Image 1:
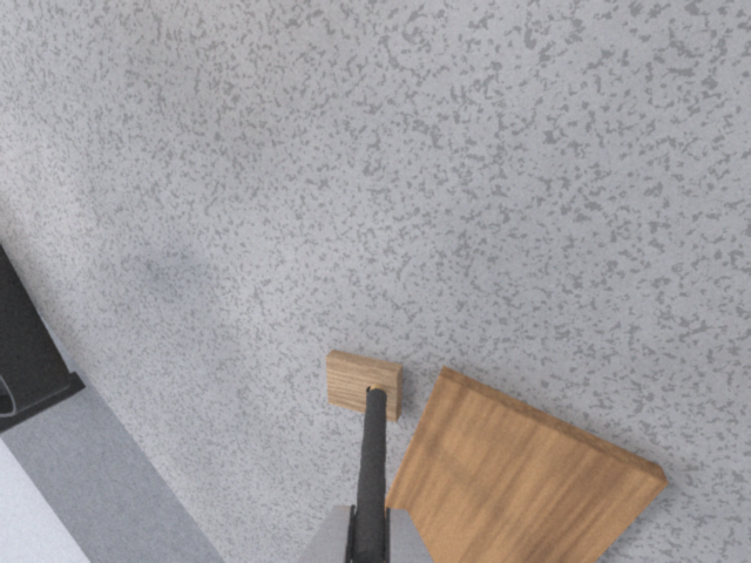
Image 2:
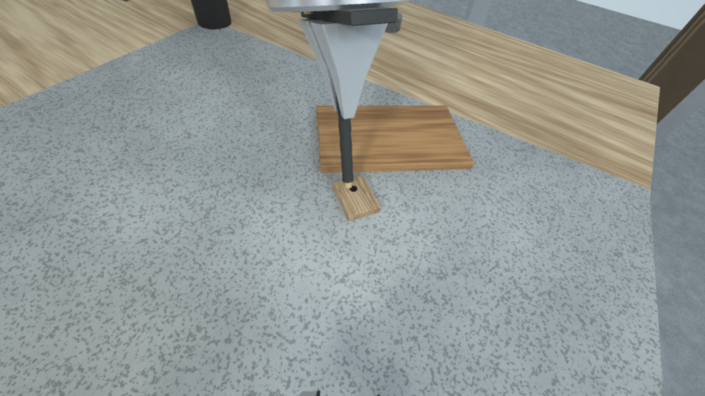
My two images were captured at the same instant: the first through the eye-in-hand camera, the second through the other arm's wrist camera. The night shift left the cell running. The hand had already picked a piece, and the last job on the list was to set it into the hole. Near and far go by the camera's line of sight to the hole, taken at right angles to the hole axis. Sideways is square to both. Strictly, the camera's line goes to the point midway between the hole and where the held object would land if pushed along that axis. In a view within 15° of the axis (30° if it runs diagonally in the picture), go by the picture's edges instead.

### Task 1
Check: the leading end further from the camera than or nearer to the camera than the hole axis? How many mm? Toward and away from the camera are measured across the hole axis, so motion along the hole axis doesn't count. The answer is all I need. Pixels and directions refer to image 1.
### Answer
4.3 mm nearer

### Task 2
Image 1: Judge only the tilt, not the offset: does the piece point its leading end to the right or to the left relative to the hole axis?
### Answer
Left

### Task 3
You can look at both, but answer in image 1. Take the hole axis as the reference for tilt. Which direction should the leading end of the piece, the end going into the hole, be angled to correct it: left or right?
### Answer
right

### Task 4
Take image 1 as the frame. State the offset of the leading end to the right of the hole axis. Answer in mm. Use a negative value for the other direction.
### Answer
+0.7

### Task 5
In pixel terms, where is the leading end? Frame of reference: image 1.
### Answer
(377, 388)

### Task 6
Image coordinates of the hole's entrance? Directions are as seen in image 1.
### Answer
(372, 392)

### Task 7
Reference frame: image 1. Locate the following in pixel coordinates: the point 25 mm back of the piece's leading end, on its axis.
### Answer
(374, 428)

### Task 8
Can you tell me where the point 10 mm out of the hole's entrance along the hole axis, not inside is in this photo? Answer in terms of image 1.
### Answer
(364, 405)

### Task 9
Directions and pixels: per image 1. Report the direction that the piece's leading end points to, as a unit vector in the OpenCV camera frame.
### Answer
[0.04, -0.34, 0.94]

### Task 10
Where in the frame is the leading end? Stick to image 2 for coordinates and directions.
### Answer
(348, 186)

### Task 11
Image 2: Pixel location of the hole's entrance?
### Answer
(353, 188)

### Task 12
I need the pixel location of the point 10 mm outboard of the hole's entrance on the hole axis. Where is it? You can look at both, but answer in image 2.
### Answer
(354, 180)

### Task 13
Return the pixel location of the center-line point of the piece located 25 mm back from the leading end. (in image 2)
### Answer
(346, 158)

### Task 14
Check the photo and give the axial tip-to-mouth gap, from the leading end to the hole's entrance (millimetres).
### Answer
1.1

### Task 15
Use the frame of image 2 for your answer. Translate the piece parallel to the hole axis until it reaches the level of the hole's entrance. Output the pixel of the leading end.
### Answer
(348, 187)

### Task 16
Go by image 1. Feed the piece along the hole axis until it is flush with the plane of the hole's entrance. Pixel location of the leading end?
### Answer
(378, 387)

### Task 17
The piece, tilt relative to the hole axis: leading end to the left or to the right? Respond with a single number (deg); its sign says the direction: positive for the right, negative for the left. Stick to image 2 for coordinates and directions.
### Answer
+8

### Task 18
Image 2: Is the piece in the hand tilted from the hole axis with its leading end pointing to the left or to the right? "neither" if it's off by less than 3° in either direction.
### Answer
Right

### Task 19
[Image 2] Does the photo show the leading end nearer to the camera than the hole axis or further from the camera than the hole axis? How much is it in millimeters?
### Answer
0.7 mm further

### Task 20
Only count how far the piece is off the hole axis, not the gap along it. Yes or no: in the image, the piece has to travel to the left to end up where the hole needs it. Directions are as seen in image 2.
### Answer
No

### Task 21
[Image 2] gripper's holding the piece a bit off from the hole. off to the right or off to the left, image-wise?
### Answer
to the left
